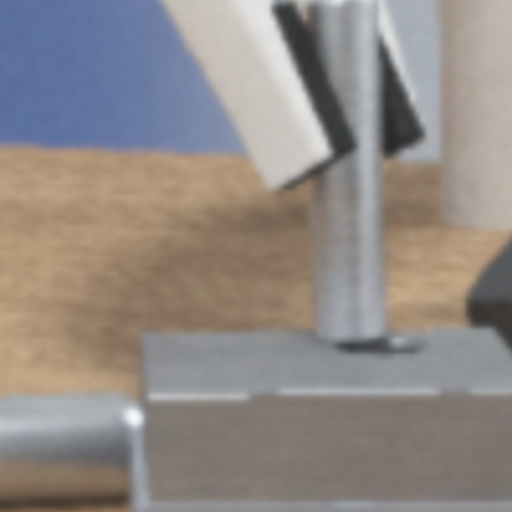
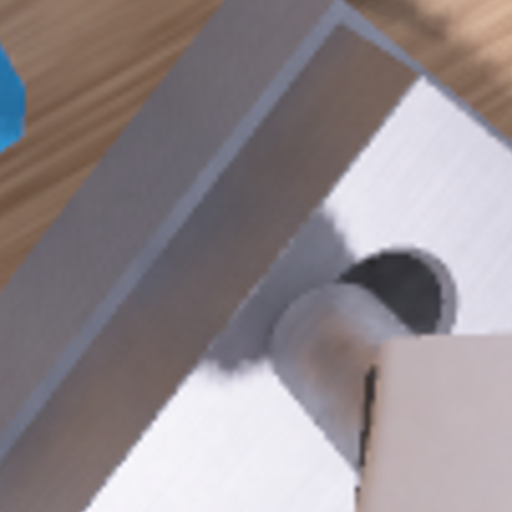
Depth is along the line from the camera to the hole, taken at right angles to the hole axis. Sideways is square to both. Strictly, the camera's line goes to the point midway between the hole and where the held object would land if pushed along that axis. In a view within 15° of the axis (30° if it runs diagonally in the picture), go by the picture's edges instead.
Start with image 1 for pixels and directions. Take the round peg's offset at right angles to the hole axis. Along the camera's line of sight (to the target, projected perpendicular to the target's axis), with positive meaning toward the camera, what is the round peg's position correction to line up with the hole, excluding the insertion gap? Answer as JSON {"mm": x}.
{"mm": 5.8}
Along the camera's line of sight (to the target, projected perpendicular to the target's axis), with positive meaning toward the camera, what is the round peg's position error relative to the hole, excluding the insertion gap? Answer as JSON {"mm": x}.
{"mm": -5.8}
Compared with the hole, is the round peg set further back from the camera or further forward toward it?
Further back
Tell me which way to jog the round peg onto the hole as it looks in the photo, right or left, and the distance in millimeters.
Right, 6.7 millimeters
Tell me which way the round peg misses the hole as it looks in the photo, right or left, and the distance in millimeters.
Left, 6.7 millimeters
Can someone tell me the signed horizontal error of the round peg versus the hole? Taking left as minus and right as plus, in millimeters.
-6.7 mm
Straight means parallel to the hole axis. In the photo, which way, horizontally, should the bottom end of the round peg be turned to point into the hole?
Left
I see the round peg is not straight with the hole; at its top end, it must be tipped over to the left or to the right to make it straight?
It must be tipped to the right.
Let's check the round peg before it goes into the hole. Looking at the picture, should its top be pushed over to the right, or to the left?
Right
